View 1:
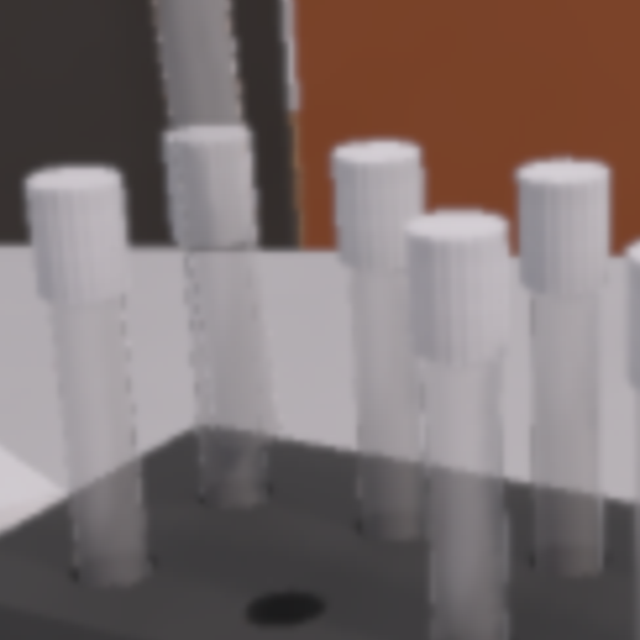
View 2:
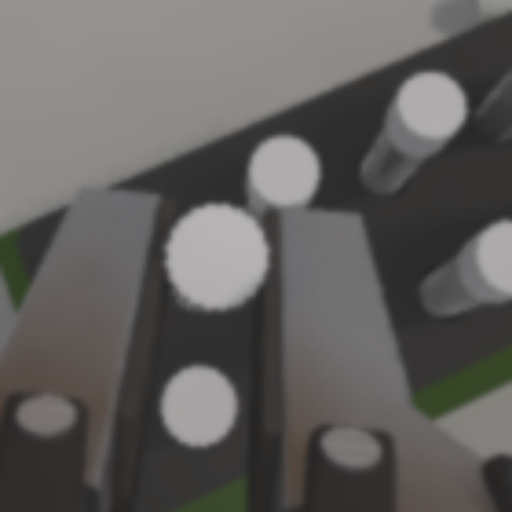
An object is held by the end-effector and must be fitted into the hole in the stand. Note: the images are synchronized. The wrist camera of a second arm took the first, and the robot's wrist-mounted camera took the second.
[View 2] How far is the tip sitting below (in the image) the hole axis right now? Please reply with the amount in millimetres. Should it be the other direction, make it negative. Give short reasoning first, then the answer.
Tip at (196, 286), hole at (324, 350)
Gap along the axis ≈ 12.0 mm
Pushed straight in, it lands at (196, 293)
Its miss has a component of 56.4 px up in the image
Scale that way ≈ 5.52 px/mm
Offset = 56.4 / 5.52 = 10.2 mm
=> -10.2
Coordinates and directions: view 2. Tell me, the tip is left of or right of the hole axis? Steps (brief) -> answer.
Tip at (196, 286), hole at (324, 350)
Gap along the axis ≈ 12.0 mm
Pushed straight in, it lands at (196, 293)
Its miss has a component of 126.9 px left
Scale that way ≈ 5.3 px/mm
Offset = 126.9 / 5.3 = 23.9 mm
=> left
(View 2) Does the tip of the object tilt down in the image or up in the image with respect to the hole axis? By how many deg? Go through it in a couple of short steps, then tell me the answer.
Tip at (196, 286)
50 mm back along its center line: (205, 273)
If it were straight, that would be at (195, 246)
The difference has a component of 27.2 px down in the image
At about 7.35 px/mm, that's 27.2 / 7.35 = 3.7 mm
Its back end leans asin(3.7 / 50) = 4° that way, so its tip points up in the image
=> up, 4°
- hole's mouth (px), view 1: (283, 606)
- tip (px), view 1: (248, 435)
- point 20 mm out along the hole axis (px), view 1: (272, 452)
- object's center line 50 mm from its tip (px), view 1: (198, 62)
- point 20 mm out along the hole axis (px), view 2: (336, 343)
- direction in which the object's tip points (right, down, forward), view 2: [-0.04, 0.29, 0.96]
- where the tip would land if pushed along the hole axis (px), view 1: (254, 519)
